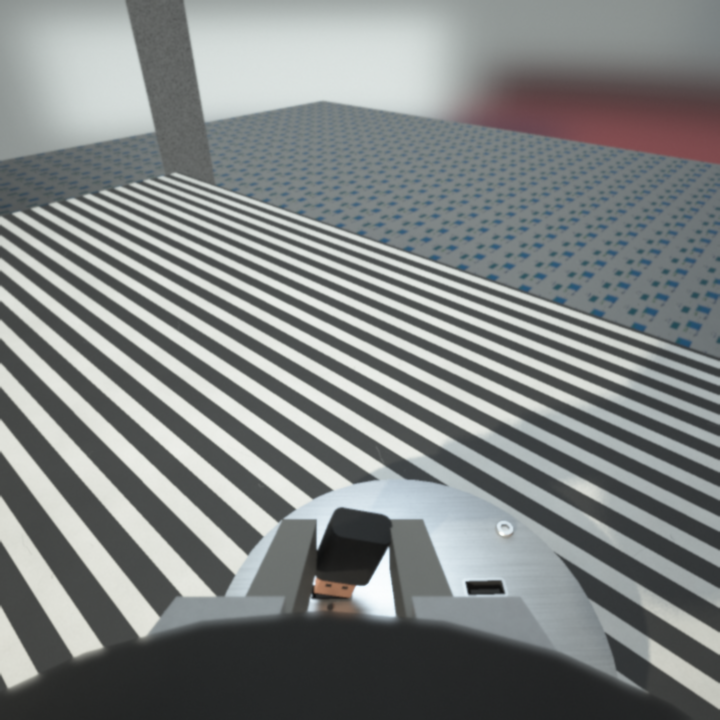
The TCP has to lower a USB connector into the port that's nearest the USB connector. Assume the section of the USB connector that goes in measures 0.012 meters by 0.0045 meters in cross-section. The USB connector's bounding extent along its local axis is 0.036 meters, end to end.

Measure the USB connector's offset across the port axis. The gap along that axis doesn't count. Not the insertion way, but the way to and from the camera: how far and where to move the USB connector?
0.8 mm farther from the camera
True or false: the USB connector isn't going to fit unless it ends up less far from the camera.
False
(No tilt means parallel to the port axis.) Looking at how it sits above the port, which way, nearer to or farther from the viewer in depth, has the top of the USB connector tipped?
Toward the viewer
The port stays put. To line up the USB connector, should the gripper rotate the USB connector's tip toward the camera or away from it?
Rotate the tip 2° toward the camera.
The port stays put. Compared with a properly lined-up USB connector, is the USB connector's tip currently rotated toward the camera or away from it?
The tip is rotated 2° away from the camera.
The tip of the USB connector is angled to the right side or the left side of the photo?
It is angled to the left side.
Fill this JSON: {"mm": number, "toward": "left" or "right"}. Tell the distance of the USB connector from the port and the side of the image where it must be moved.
{"mm": 0.8, "toward": "left"}
